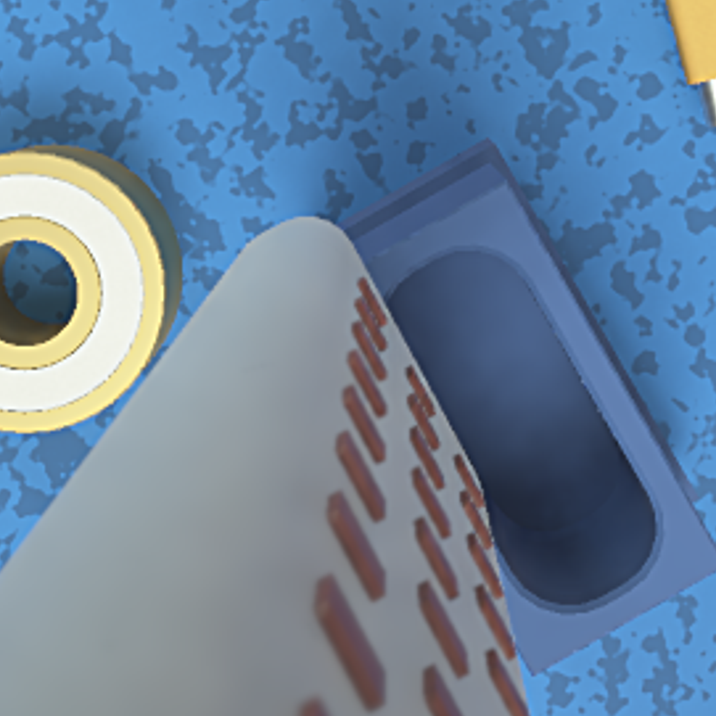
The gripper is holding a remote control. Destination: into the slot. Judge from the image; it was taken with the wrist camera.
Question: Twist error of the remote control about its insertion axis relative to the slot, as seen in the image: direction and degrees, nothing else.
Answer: clockwise 2°

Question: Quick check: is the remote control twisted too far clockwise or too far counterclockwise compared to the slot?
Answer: clockwise

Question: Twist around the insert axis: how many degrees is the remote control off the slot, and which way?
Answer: 2°, clockwise

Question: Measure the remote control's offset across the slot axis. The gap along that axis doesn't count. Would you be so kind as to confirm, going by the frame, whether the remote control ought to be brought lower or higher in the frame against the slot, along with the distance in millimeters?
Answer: Lower, 7.9 mm

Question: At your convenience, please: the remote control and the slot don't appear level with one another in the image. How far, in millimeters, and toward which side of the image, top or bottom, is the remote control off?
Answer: Toward the top, 7.9 mm

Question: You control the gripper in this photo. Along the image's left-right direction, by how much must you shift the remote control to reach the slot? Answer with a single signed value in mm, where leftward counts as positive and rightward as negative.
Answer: -19.7 mm
